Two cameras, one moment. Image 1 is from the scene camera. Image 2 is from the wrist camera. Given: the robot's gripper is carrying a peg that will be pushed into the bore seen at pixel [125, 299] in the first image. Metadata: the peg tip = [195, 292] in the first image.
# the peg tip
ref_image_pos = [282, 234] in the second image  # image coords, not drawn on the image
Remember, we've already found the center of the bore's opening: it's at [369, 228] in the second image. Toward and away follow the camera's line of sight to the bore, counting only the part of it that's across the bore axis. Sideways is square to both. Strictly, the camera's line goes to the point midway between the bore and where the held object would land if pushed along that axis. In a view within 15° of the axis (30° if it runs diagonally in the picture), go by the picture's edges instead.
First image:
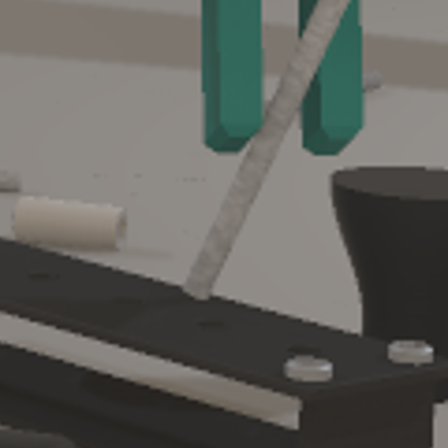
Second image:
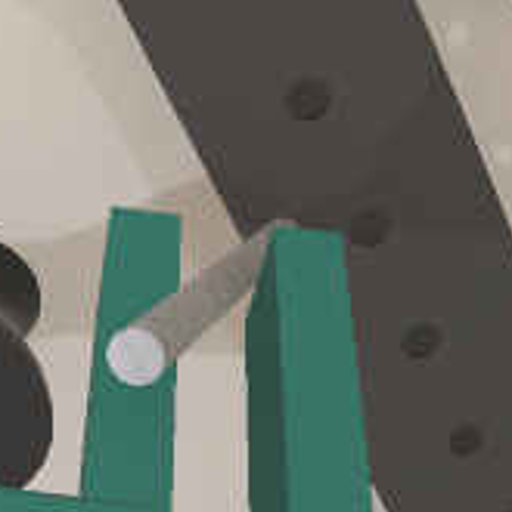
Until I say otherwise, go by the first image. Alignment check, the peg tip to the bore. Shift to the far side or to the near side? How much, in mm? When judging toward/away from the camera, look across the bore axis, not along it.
3.7 mm to the near side

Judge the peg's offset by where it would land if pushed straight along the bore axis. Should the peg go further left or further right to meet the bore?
left

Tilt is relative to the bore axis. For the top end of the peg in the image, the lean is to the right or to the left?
right

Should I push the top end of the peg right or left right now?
Left

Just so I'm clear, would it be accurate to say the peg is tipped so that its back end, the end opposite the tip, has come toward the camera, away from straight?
Yes

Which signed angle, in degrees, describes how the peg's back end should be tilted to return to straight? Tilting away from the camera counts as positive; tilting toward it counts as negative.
+8°
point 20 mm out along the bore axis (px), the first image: [131, 173]
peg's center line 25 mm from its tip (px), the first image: [260, 154]
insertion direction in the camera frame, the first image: [-0.05, 1.00, 0.06]
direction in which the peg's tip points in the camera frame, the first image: [-0.40, 0.89, 0.20]
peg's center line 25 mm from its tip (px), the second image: [241, 269]
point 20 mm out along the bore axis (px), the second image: [405, 294]
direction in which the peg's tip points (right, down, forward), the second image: [0.24, -0.02, 0.97]
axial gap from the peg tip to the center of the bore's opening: 1.0 mm
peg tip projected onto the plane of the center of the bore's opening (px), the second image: [281, 231]
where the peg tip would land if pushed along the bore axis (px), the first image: [195, 298]
